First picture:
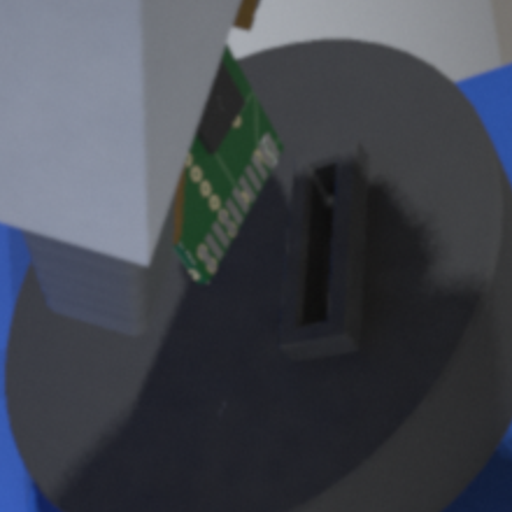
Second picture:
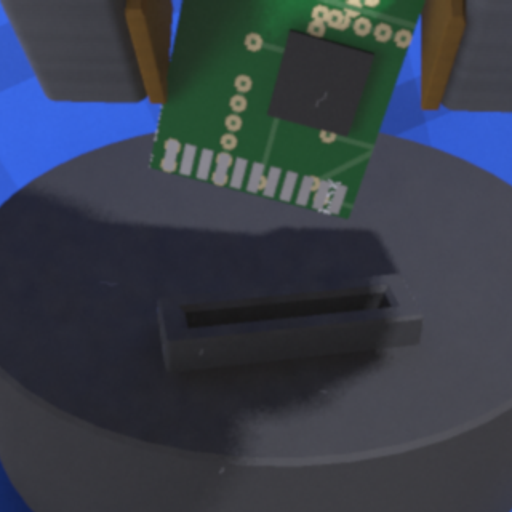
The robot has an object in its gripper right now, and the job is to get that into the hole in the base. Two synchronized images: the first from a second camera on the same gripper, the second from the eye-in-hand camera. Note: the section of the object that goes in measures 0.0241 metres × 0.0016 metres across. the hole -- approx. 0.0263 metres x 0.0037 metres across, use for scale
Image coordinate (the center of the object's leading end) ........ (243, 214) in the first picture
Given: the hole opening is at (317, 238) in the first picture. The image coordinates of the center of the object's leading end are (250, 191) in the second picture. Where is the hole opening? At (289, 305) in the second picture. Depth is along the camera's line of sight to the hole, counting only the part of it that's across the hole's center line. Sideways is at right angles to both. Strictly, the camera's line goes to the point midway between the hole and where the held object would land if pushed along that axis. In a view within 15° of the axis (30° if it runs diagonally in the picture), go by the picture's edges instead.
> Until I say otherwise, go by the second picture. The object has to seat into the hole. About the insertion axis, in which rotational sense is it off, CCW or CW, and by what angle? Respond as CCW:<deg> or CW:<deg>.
CW:13.1
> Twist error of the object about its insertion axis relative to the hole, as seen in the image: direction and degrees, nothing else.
clockwise 13.1°
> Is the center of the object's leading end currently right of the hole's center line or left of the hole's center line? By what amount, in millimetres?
left, 5.0 mm
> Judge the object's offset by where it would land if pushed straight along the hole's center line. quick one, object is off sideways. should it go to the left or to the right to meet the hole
to the right
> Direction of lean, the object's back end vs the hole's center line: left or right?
right
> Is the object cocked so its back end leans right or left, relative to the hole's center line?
right
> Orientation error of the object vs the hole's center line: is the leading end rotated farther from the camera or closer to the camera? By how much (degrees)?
closer, 3.5 degrees
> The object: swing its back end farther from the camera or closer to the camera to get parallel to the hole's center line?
closer
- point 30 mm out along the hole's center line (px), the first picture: (205, 102)
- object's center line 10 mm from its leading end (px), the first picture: (205, 153)
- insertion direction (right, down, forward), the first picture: [0.58, 0.36, 0.73]
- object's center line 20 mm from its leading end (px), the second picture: (297, 20)
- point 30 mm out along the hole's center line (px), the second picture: (296, 71)
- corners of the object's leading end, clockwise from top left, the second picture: (150, 162), (347, 214), (348, 220), (148, 168)
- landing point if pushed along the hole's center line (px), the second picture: (250, 295)
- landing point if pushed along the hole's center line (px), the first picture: (294, 270)
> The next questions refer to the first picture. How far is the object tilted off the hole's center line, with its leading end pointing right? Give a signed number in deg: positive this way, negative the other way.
-8.1
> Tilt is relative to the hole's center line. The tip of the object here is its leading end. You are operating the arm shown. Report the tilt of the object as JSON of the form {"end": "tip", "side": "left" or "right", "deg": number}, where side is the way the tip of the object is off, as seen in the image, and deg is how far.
{"end": "tip", "side": "left", "deg": 8.1}
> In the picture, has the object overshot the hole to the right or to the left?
It has overshot to the left.
